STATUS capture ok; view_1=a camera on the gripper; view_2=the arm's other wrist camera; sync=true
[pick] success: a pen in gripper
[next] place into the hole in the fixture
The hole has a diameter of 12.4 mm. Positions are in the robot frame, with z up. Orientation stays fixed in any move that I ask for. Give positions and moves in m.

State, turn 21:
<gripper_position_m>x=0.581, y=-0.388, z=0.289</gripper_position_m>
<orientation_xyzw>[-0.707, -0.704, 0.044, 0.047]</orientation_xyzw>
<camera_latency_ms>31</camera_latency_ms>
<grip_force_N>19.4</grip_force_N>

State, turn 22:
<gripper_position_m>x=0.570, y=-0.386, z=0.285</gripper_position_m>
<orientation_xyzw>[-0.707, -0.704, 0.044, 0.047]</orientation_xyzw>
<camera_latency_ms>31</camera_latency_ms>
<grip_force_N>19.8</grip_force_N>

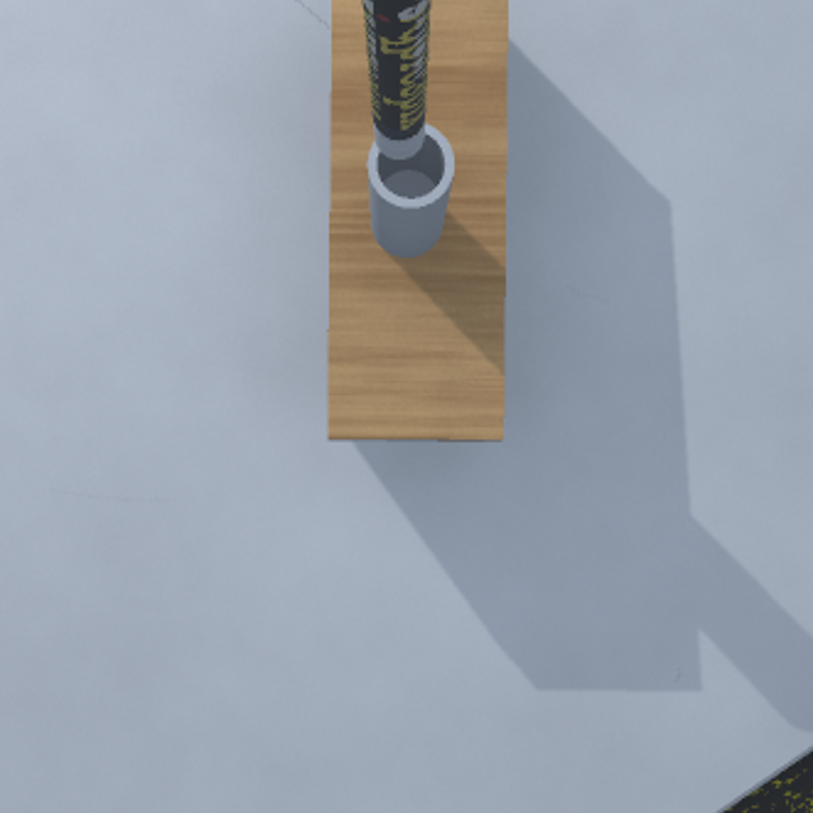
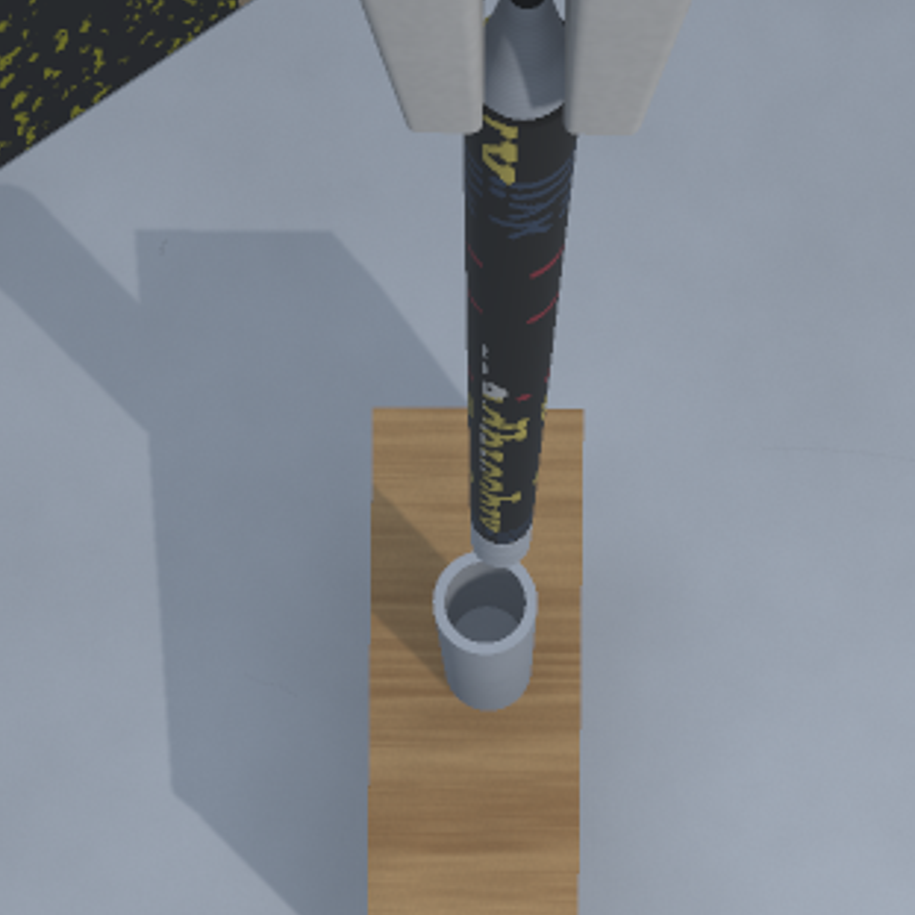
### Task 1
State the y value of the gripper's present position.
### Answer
-0.386
